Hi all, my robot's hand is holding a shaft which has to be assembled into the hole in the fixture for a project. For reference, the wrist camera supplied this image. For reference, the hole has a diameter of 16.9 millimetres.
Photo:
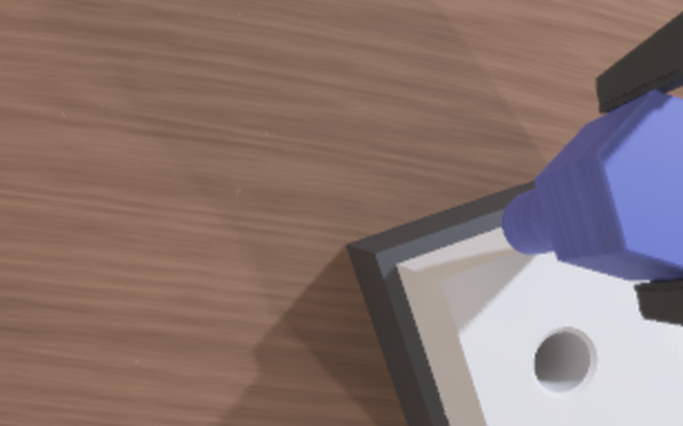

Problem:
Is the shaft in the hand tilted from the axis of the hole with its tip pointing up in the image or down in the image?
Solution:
Down
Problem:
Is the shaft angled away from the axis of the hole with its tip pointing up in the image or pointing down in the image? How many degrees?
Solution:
Down, 6.3°
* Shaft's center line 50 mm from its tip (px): (619, 199)
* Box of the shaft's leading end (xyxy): [501, 193, 560, 255]
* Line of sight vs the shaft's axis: 20.9°
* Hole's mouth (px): (564, 363)
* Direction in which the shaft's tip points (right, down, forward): [-0.24, -0.01, 0.97]
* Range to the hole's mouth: 21.5 cm
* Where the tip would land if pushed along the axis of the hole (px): (524, 223)
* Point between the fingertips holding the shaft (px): (627, 196)
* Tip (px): (531, 224)
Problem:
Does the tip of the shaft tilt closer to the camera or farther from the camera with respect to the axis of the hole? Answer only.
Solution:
Farther
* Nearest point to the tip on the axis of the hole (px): (571, 366)
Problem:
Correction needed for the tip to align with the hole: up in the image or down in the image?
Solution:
Down
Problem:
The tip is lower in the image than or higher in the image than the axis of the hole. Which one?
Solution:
Higher
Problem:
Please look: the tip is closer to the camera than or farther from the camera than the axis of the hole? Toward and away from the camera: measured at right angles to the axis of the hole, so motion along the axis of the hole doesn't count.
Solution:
Closer
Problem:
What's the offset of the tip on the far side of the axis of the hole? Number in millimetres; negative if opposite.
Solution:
-21.9
